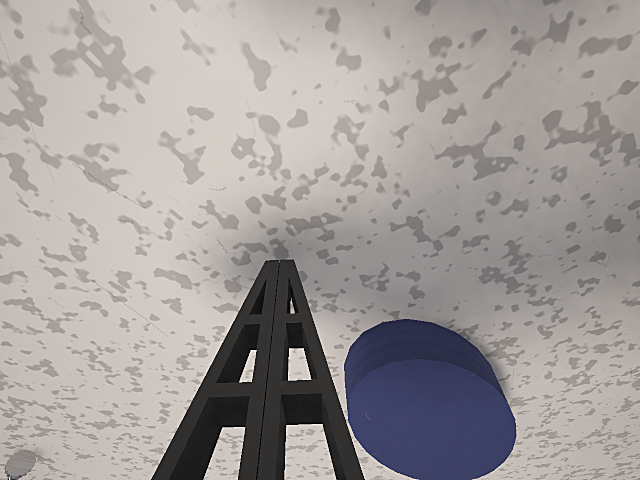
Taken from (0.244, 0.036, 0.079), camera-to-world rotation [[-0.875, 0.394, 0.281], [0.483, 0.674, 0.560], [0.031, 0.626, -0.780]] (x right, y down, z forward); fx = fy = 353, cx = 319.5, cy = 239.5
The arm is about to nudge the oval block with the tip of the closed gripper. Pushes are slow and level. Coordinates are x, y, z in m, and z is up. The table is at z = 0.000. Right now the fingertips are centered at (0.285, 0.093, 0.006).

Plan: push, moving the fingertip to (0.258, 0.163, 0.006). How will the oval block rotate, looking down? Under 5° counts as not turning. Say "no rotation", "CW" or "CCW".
CW

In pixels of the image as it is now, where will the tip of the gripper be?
(443, 359)
